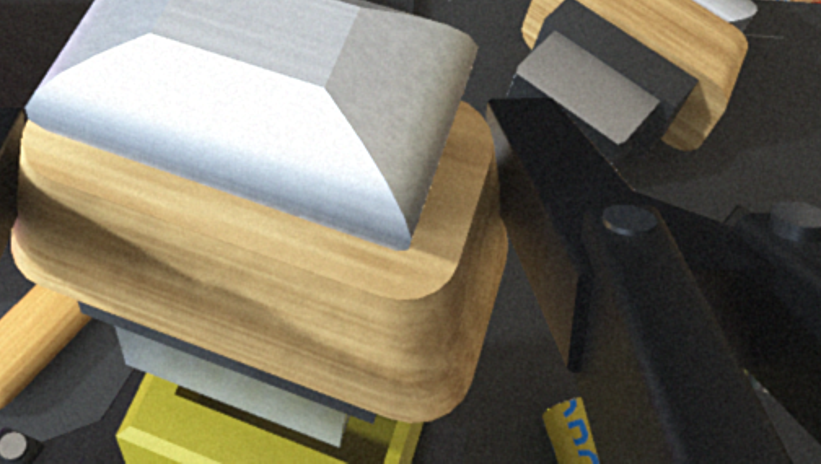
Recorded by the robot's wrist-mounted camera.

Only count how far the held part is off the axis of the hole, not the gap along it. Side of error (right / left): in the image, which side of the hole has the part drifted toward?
Left
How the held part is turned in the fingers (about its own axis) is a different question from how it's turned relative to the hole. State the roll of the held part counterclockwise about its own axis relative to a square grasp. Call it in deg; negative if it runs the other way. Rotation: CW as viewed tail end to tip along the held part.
-23
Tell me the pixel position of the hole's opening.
[302, 362]
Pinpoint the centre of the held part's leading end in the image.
[261, 335]
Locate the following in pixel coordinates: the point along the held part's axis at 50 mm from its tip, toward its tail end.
[258, 150]
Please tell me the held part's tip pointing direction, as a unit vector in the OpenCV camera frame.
[-0.01, 0.60, 0.80]
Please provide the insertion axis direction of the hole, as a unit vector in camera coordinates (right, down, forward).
[-0.01, 0.60, 0.80]
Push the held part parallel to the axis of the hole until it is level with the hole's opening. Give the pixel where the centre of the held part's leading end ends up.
[261, 357]
